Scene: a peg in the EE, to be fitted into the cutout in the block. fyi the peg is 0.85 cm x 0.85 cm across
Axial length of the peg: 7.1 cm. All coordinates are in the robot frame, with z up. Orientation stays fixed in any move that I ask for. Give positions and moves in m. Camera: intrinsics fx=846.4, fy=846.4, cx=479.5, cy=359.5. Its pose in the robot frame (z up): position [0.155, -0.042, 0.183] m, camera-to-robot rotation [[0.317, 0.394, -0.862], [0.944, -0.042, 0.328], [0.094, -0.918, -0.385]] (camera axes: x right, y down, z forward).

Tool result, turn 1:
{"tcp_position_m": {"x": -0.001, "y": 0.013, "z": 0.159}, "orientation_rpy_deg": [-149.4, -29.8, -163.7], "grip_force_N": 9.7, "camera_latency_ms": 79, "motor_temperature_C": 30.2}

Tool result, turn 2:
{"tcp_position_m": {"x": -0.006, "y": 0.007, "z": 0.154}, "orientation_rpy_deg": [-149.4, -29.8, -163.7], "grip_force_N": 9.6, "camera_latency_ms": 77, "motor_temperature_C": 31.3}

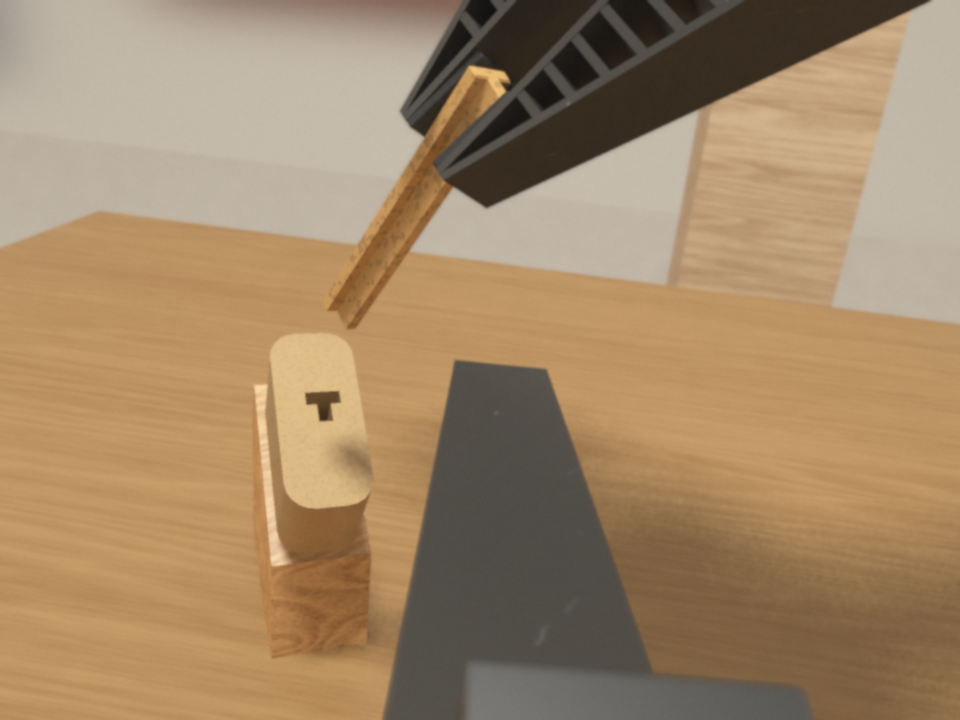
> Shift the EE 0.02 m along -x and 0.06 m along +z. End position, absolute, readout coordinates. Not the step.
{"x": -0.026, "y": 0.007, "z": 0.214}

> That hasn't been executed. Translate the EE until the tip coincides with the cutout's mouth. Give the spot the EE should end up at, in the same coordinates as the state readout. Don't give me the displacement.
{"x": -0.030, "y": 0.007, "z": 0.118}

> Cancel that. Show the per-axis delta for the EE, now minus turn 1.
{"x": -0.005, "y": -0.006, "z": -0.005}
